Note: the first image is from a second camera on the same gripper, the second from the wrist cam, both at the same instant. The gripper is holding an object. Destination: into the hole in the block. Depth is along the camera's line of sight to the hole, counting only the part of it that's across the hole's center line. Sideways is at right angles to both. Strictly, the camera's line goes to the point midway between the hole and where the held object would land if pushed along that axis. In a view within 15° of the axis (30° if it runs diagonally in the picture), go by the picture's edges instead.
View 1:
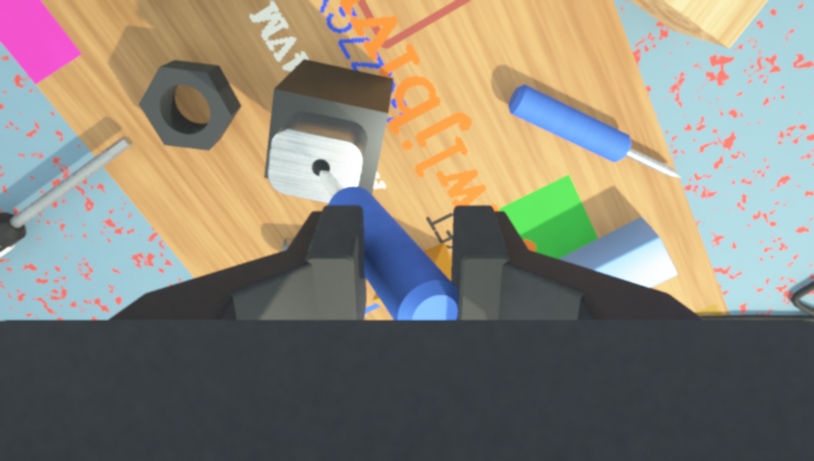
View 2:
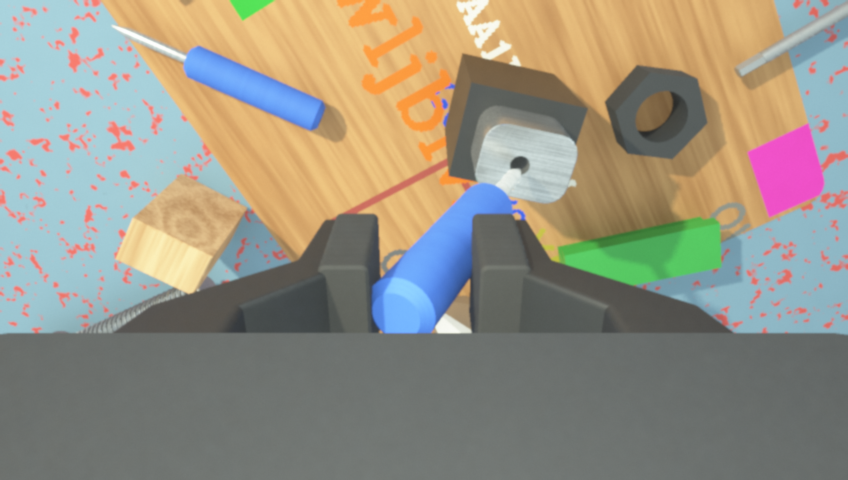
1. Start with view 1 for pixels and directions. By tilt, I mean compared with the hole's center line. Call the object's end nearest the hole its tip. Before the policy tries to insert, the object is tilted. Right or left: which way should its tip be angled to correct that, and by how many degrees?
Right, 20 degrees
